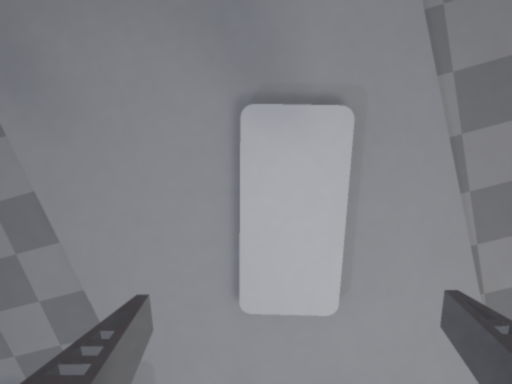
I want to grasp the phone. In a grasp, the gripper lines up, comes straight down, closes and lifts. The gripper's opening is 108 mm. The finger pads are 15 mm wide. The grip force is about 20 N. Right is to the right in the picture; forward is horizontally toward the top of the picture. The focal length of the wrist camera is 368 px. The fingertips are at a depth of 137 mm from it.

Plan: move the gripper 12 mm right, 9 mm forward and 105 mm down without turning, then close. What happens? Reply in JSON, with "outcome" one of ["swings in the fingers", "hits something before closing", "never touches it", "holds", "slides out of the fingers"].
{"outcome": "holds"}

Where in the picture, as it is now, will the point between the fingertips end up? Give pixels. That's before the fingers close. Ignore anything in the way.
[300, 204]

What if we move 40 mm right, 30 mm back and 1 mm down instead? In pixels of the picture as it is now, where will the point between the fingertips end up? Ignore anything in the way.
[395, 377]

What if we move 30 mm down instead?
[289, 272]

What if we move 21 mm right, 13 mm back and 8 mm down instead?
[344, 328]

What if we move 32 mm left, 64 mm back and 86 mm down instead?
[232, 321]

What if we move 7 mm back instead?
[294, 327]

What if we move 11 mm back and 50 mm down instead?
[286, 273]
